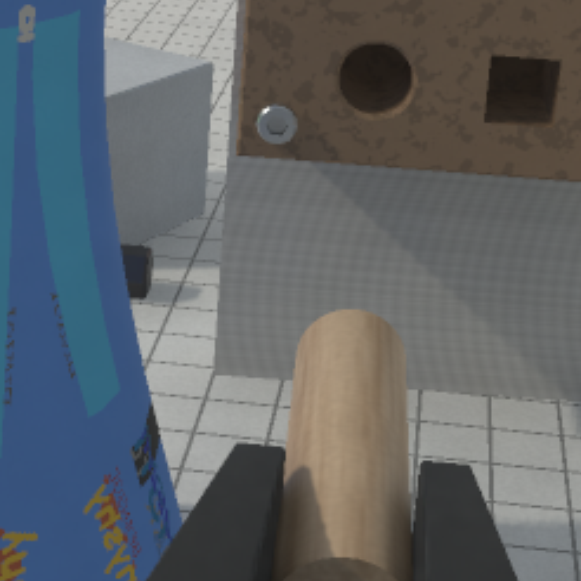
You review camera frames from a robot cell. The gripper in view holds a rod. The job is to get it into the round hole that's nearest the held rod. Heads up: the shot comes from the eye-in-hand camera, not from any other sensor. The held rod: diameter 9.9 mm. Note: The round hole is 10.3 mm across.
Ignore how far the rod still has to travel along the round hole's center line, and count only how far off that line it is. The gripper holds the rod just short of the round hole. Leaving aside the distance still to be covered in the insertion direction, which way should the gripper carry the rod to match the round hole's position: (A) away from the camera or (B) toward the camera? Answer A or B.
B
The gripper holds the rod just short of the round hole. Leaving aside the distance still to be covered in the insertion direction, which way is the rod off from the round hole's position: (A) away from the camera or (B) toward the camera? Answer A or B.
A
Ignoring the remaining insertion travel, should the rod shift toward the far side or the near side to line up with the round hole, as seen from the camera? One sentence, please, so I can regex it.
It should shift toward the near side.
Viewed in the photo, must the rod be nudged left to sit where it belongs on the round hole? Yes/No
No
